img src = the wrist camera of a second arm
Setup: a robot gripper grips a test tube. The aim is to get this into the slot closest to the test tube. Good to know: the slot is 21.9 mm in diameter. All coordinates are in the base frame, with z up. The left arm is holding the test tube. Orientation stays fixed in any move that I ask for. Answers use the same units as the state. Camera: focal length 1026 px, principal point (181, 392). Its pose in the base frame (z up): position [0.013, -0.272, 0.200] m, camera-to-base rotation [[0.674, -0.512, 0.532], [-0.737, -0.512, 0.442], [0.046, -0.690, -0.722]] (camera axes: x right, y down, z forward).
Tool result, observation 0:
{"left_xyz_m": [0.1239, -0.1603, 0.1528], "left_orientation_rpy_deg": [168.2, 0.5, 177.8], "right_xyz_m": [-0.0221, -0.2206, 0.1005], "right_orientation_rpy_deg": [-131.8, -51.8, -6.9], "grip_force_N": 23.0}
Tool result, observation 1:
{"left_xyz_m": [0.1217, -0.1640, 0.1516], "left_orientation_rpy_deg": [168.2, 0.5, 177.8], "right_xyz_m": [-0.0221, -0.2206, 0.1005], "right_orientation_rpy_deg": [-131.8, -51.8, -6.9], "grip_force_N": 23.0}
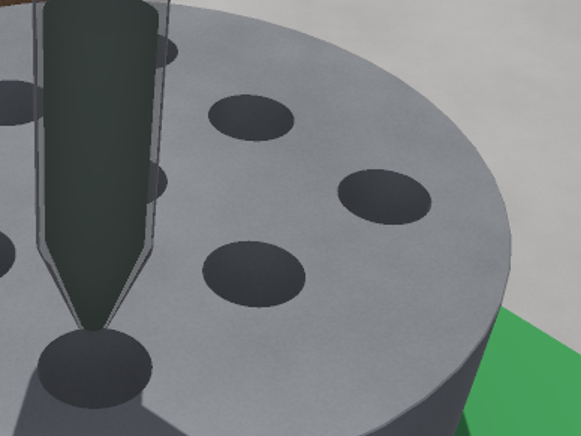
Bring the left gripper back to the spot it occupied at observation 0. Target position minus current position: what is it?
[0.0022, 0.0037, 0.0012]
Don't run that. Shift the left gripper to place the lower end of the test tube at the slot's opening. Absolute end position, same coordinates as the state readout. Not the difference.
[0.1192, -0.1670, 0.1450]
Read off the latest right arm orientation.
[-131.8, -51.8, -6.9]
